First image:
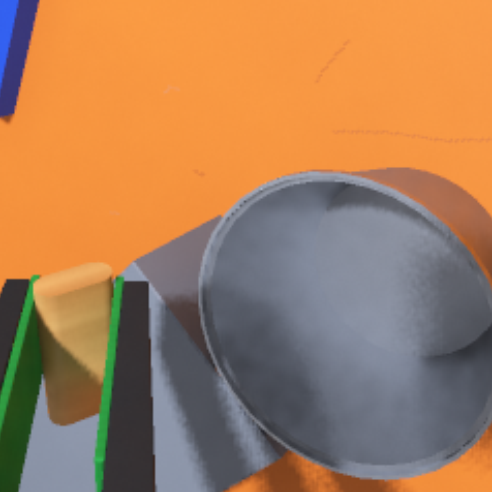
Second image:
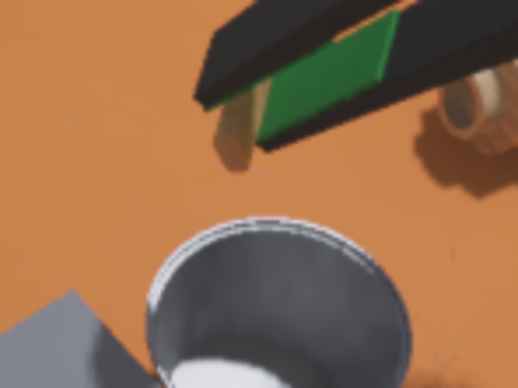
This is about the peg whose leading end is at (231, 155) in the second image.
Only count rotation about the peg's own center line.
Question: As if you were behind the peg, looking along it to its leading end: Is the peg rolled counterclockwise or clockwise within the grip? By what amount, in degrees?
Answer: counterclockwise, 29°
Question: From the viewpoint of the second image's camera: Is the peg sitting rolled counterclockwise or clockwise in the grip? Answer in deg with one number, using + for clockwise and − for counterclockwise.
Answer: 29
